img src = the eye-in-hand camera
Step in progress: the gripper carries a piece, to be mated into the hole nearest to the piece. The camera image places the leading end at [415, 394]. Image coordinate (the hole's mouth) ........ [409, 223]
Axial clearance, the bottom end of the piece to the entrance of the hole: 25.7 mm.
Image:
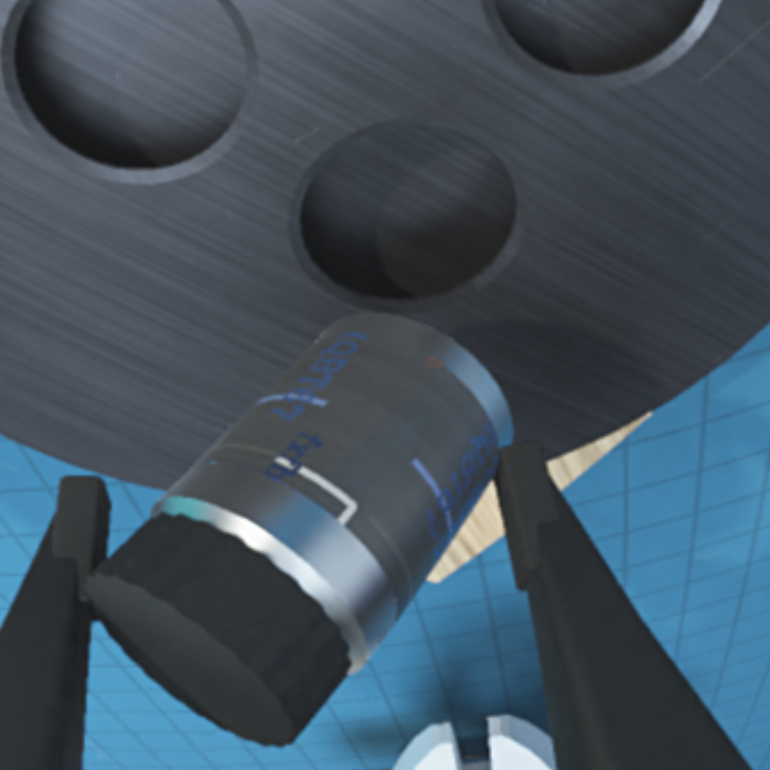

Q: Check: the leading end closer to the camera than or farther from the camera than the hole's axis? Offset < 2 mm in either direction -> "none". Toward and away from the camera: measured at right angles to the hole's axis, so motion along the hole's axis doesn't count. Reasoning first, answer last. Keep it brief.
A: Leading end at [415, 394], hole at [409, 223]
Gap along the axis ≈ 25.7 mm
Pushed straight in, it lands at [403, 291]
Its miss has a component of 66.4 px farther from the camera
Scale that way ≈ 4.39 px/mm
Offset = 66.4 / 4.39 = 15.1 mm
Answer: Farther
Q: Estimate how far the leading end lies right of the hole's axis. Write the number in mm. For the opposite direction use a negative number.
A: -2.7
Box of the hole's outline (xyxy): [300, 128, 518, 305]
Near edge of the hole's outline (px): [396, 129]
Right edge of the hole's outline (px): [517, 204]
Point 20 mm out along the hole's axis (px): [421, 299]
